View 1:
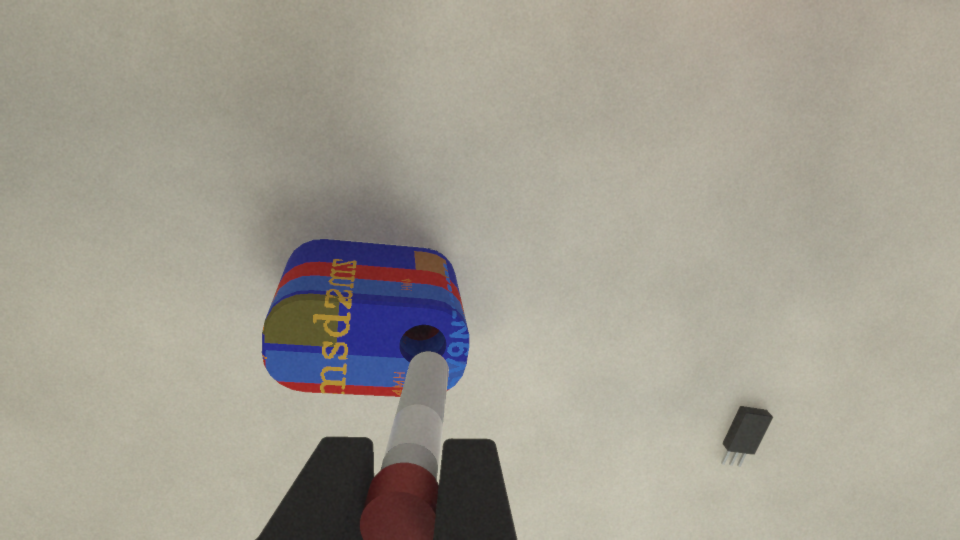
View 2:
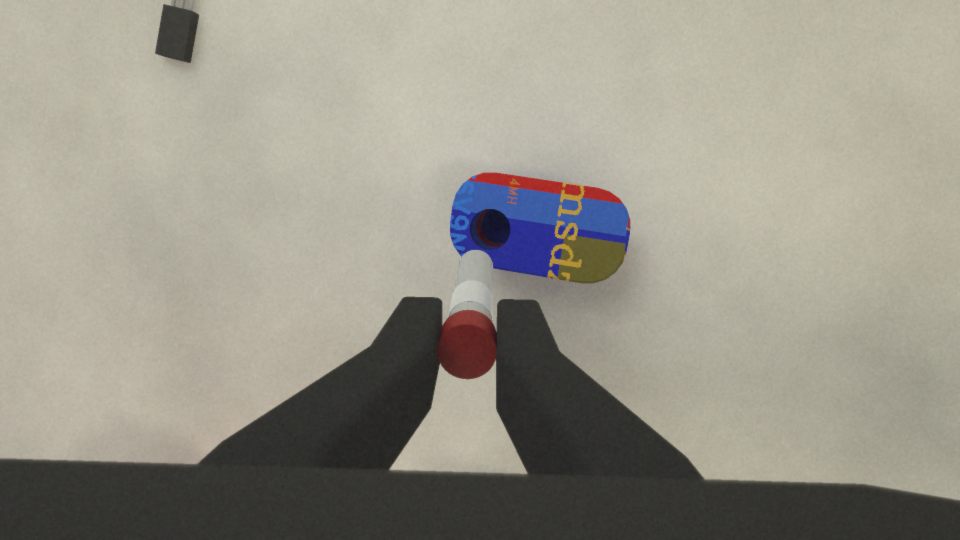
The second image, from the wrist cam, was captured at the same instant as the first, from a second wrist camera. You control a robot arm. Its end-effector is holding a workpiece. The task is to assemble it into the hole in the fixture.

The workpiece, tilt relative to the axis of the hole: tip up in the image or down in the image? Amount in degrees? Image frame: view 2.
Up, 10°
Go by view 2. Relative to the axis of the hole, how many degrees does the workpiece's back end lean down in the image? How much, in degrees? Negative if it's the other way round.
10
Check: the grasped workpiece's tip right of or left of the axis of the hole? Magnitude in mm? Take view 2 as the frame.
Left, 0.5 mm
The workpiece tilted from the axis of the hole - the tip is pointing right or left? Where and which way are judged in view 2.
Left
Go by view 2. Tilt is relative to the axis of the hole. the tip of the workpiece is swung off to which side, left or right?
left
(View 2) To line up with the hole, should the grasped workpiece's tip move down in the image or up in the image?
Up
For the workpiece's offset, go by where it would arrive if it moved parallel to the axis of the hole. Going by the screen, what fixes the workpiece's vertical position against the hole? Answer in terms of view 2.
Bring it higher
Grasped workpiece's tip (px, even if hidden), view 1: (428, 368)
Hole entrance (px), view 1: (422, 345)
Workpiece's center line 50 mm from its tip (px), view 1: (402, 505)
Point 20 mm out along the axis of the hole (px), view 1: (426, 389)
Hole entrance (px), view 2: (489, 229)
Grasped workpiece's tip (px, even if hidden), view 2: (475, 265)
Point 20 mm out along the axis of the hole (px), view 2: (480, 233)
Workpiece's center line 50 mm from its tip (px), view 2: (467, 341)
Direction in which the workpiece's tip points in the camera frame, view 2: [0.02, -0.29, 0.96]
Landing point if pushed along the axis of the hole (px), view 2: (488, 256)
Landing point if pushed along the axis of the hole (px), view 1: (423, 317)
